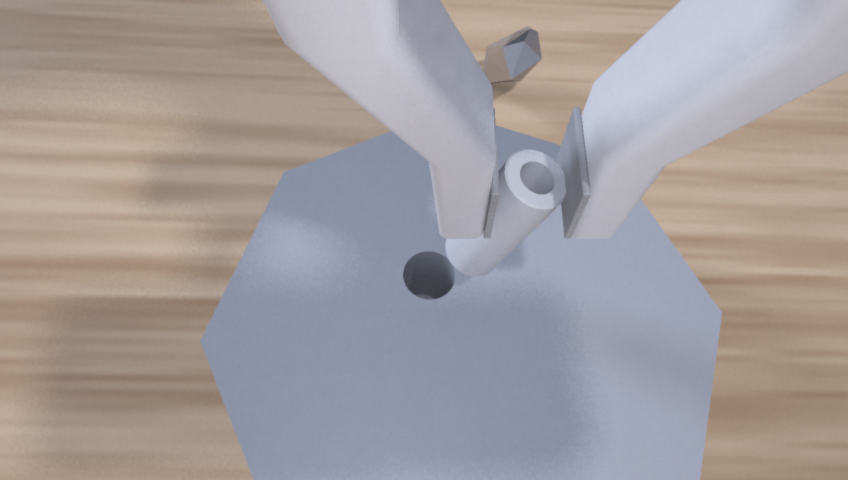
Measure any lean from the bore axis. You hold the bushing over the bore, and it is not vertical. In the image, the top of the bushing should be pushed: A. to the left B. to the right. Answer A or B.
A
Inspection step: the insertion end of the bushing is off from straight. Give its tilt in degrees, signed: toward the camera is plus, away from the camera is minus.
4°
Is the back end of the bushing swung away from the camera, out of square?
Yes
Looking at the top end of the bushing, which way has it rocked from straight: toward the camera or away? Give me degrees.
Away from the camera, 4°
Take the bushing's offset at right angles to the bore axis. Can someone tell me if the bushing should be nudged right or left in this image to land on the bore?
It should be nudged left.
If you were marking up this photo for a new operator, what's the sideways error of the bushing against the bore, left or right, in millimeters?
Right, 7.5 mm
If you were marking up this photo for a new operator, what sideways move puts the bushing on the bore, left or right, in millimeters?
Left, 7.5 mm
